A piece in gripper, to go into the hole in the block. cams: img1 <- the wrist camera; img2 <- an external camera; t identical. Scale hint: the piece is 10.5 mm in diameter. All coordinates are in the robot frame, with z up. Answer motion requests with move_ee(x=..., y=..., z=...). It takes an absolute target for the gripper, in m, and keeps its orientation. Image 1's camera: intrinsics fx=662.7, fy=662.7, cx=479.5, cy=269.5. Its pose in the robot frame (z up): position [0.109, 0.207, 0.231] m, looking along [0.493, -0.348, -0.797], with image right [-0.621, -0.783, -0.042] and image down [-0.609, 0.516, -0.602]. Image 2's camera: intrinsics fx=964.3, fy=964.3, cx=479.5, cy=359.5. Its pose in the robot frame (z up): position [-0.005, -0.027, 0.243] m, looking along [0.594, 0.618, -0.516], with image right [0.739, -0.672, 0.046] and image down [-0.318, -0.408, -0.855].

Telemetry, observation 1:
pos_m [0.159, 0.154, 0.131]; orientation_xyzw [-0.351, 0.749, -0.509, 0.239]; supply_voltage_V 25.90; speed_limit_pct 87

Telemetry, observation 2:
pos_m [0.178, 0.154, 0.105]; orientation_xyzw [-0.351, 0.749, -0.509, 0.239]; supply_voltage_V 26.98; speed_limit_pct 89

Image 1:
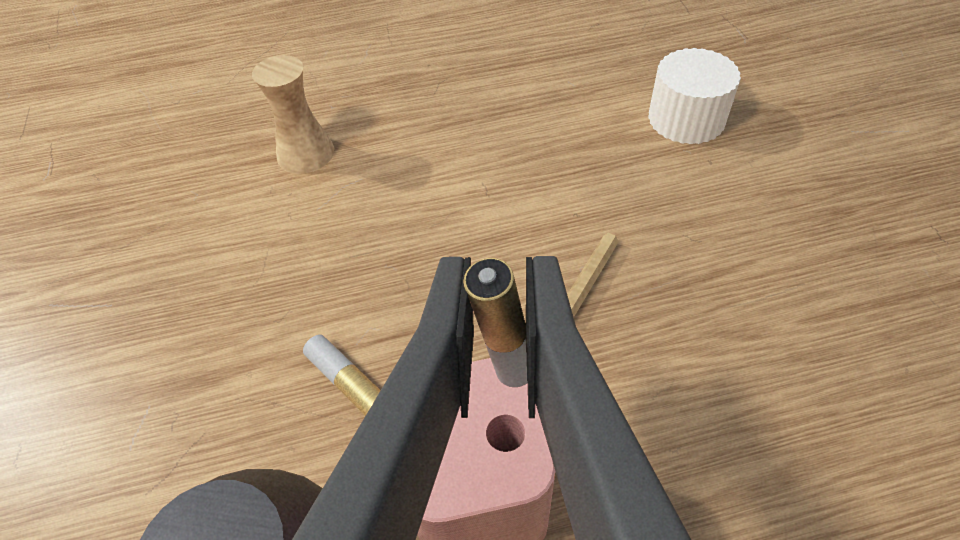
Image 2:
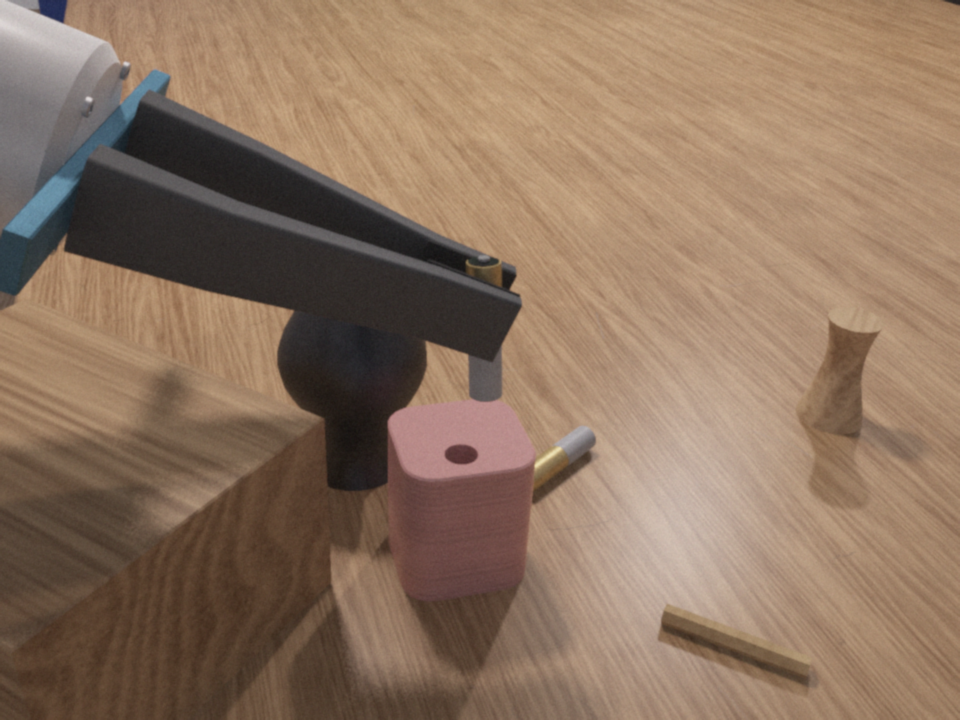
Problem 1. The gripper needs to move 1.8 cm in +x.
move_ee(x=0.196, y=0.154, z=0.105)
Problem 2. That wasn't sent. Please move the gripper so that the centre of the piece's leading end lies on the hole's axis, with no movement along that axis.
move_ee(x=0.175, y=0.161, z=0.105)
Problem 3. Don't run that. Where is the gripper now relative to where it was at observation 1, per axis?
[0.019, 0.000, -0.026]
